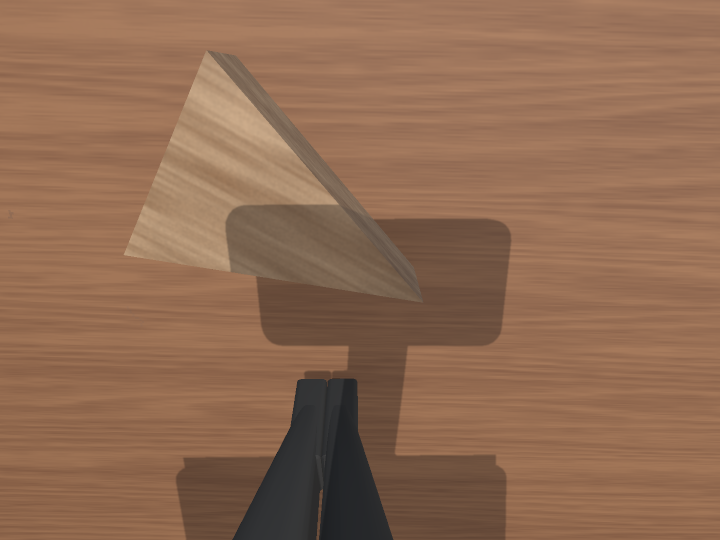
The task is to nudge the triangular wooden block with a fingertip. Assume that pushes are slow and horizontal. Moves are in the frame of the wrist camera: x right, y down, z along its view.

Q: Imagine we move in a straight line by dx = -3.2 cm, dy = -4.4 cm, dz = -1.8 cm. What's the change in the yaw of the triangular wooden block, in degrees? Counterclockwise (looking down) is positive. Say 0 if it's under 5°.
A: -24

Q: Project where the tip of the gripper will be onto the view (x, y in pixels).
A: [177, 219]

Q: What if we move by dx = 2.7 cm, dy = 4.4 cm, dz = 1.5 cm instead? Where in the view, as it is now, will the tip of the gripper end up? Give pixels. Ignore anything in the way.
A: [423, 528]

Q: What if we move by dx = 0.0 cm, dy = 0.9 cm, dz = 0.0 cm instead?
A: [328, 428]
